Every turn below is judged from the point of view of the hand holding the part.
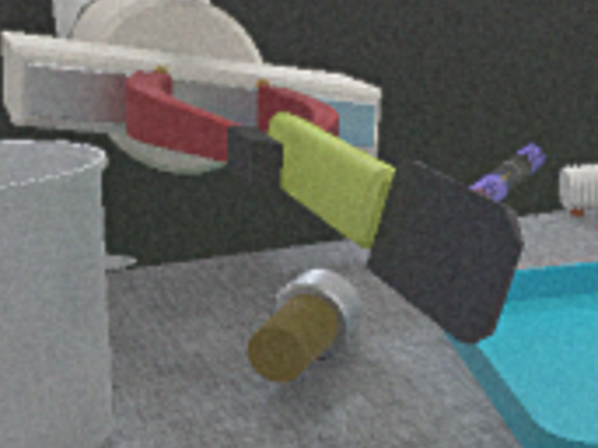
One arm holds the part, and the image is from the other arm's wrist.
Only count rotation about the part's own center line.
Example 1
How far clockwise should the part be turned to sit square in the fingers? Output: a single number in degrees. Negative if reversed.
12.5

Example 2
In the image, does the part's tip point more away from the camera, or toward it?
Toward
